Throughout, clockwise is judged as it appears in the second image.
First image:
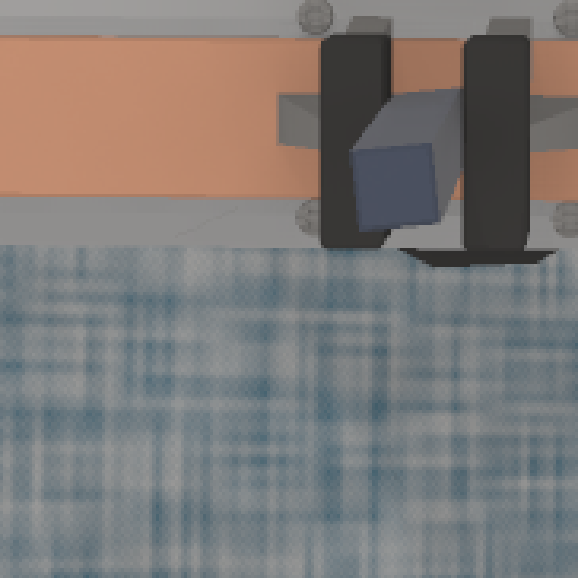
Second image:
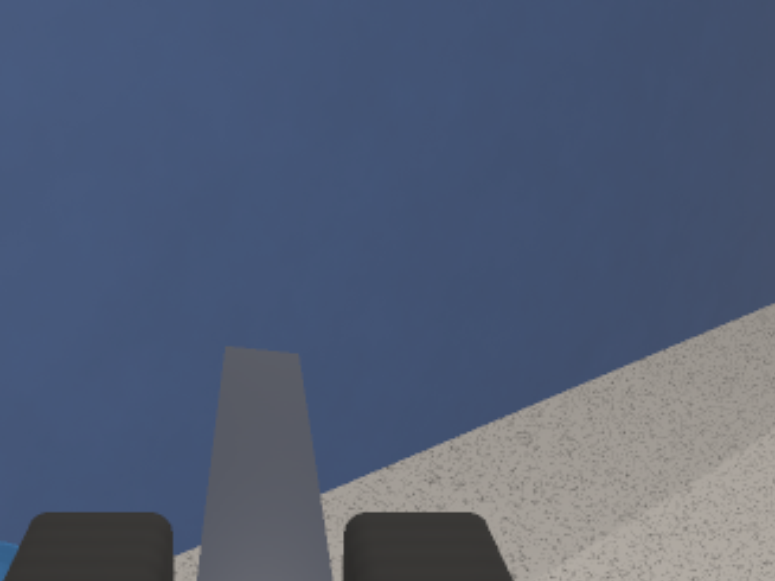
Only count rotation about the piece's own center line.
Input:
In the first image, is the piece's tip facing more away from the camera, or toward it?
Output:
toward
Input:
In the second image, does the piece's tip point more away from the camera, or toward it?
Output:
away
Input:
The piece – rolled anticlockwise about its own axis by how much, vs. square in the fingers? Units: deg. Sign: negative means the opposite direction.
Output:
-6
